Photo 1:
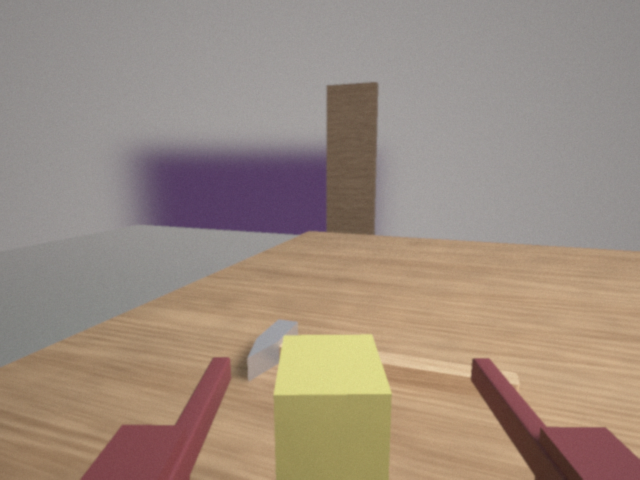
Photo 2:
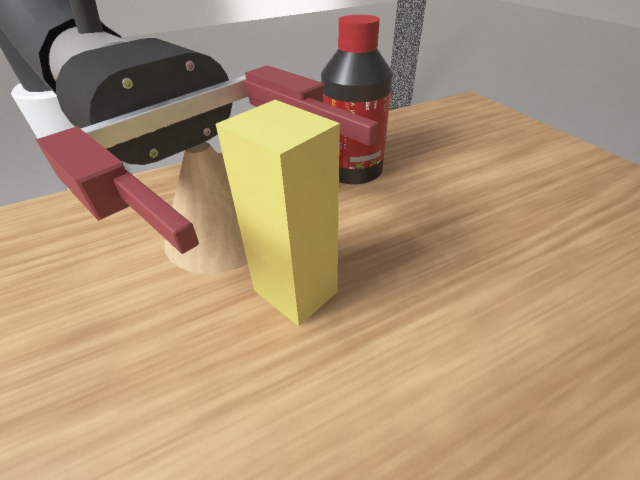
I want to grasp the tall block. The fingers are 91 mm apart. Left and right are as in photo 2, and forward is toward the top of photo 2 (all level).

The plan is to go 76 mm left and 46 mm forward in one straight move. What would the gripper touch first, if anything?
Nothing
